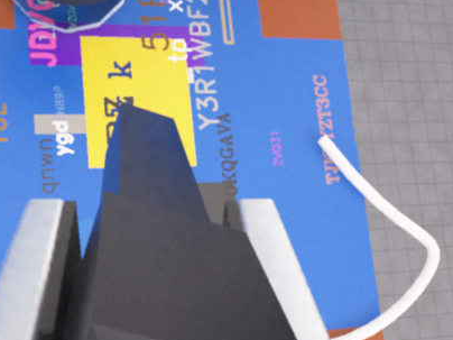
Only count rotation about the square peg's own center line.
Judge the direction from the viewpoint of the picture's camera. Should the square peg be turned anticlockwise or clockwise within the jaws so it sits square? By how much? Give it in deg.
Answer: anticlockwise, 18°
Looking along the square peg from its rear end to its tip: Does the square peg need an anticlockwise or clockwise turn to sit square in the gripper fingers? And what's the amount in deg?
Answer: anticlockwise, 18°
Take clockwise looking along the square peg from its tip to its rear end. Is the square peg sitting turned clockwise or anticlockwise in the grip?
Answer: anticlockwise
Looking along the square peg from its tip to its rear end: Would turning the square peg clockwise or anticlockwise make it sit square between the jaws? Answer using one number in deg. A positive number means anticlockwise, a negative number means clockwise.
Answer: -18
